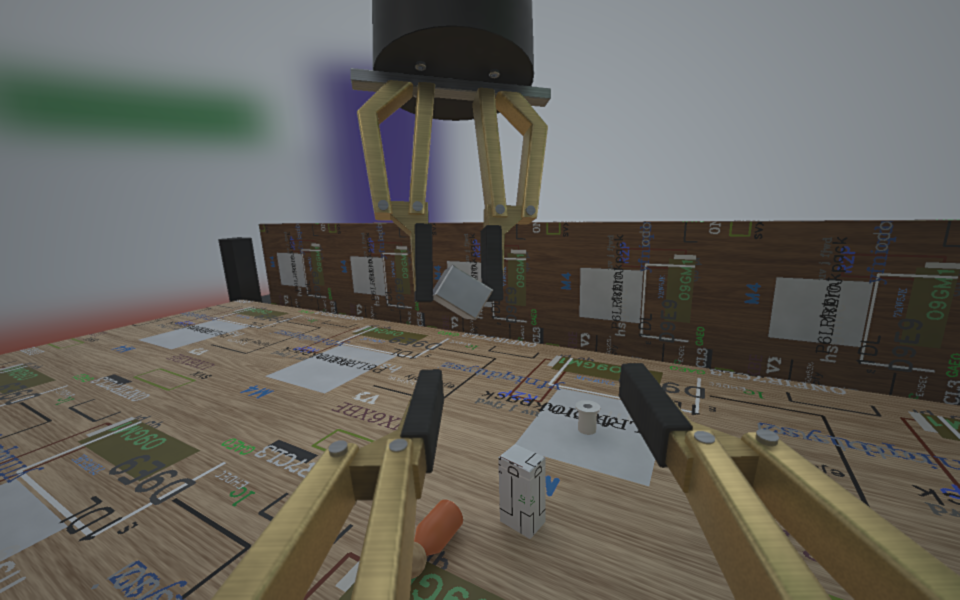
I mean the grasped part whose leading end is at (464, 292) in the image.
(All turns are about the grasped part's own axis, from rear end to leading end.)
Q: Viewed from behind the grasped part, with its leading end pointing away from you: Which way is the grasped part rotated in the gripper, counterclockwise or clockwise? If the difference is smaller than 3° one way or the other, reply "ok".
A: Counterclockwise
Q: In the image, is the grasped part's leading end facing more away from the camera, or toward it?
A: Toward
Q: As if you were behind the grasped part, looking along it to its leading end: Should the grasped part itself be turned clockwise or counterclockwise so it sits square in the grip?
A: Clockwise
